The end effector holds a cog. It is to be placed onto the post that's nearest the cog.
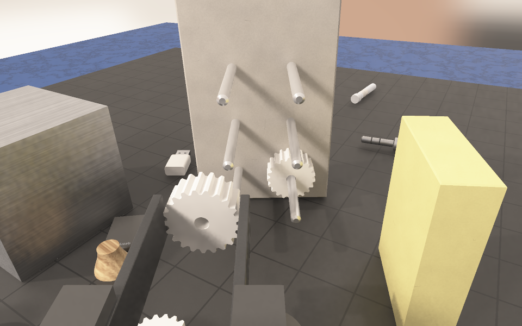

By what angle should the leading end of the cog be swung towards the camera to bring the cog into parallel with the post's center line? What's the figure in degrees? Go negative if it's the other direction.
0.3
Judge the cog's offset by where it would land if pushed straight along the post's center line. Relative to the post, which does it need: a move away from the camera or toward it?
toward
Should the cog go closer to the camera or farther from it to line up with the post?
Closer
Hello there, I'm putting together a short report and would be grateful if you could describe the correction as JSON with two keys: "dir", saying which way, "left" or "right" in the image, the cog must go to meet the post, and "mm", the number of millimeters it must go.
{"dir": "right", "mm": 6}
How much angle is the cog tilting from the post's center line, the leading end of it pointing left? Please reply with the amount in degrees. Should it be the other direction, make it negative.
-2.2
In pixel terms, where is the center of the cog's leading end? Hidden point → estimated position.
[207, 203]
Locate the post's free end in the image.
[227, 167]
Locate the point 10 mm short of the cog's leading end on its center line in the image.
[203, 216]
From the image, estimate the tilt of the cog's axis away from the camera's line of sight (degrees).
37.0
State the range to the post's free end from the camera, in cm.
19.4 cm
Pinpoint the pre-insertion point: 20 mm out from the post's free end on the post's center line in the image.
[224, 188]
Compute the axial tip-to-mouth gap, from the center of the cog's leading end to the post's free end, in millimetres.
32
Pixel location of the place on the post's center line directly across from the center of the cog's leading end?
[221, 203]
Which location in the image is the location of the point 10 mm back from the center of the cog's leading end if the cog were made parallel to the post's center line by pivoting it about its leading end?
[204, 217]
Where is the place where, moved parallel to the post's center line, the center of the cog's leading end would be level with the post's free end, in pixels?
[216, 167]
